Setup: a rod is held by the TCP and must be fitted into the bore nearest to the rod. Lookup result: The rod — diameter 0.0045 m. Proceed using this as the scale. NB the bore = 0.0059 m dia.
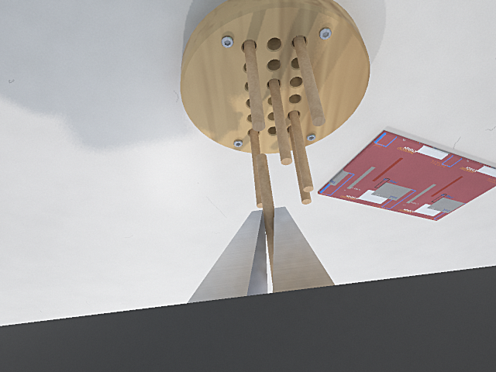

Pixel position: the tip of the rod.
x=261, y=157

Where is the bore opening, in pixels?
x=252, y=103

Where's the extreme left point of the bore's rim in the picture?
x=246, y=104

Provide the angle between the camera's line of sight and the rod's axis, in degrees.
51.0°

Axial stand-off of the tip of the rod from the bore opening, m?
0.0356 m

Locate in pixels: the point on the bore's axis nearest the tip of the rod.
x=258, y=161

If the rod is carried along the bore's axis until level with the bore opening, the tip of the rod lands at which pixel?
x=254, y=99

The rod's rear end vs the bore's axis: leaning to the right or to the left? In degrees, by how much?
Right, 1.0°

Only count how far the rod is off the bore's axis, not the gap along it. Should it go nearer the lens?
No

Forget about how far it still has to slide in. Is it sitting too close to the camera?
Yes

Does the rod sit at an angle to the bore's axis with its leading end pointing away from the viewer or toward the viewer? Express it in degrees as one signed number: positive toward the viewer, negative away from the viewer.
0.0
